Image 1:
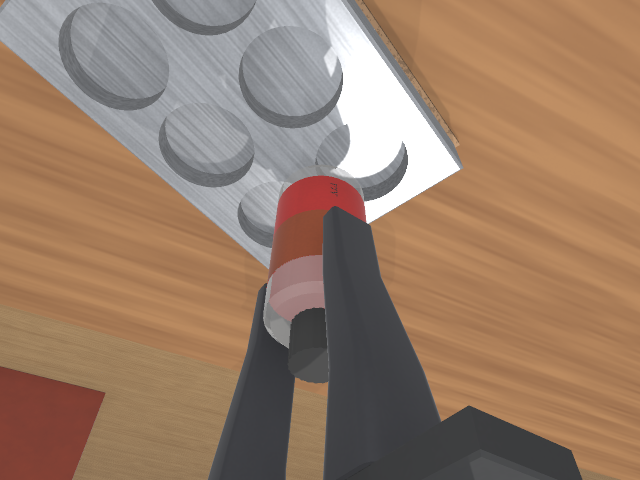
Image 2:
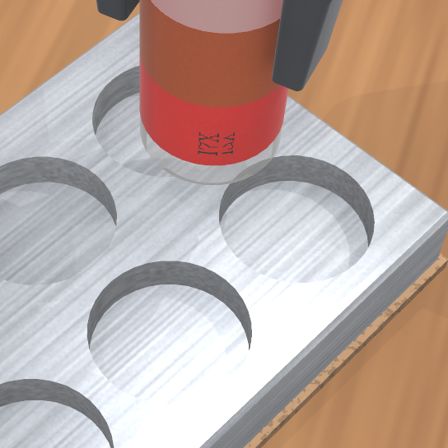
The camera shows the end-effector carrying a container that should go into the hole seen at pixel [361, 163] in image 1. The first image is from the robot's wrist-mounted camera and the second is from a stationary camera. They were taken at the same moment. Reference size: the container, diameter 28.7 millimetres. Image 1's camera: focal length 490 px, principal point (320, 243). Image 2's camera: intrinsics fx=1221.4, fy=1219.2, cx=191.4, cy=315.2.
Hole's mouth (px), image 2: (166, 117)
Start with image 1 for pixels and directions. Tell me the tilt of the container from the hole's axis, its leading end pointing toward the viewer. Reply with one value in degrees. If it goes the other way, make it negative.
+0.8
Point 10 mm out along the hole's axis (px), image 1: (363, 179)
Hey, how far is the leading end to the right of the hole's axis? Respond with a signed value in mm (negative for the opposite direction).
-14.3
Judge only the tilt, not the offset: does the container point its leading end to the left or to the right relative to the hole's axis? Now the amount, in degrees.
Right, 0.5°
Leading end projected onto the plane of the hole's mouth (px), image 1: (321, 181)
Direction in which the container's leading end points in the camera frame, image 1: [0.01, -0.66, 0.75]
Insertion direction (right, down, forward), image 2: [-0.02, 0.51, 0.86]
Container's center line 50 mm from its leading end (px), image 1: (319, 309)
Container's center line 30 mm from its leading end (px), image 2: (218, 30)
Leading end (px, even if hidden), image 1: (321, 197)
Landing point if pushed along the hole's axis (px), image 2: (208, 164)
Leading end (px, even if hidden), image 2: (210, 134)
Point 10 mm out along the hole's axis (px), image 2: (166, 86)
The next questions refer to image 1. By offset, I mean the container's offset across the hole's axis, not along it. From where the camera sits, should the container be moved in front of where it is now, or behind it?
in front
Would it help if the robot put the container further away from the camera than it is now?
No
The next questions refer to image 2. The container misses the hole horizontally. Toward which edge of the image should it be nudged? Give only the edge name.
left
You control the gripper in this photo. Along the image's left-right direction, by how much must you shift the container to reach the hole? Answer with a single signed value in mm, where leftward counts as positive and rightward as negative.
+9.3 mm
